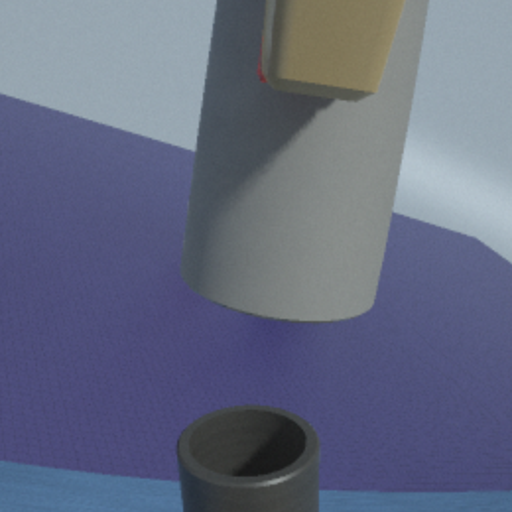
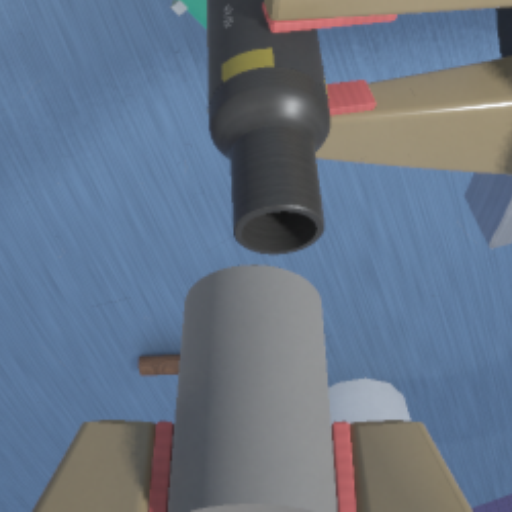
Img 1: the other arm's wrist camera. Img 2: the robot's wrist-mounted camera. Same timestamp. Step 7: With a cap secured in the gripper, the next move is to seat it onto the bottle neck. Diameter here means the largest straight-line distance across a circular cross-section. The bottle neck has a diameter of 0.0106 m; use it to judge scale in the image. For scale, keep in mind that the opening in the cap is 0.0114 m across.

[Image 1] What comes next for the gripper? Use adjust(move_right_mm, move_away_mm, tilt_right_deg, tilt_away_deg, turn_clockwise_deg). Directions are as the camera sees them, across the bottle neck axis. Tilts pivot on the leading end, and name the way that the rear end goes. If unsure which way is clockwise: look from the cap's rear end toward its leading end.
adjust(-2.5, -3.7, -11, -3, 0)
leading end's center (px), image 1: (277, 285)
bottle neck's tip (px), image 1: (247, 441)
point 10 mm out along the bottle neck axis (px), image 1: (241, 320)
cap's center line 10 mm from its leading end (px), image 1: (299, 148)
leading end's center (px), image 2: (252, 306)
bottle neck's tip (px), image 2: (279, 232)
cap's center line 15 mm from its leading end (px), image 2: (252, 430)
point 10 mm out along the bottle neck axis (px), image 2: (285, 308)
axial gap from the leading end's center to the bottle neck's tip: 10.9 mm
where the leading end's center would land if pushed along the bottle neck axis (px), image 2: (248, 220)
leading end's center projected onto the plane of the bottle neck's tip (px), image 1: (280, 413)
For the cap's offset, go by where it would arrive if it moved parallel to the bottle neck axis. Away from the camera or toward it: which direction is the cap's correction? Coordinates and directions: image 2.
Away from the camera.
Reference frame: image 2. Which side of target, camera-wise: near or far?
Near.
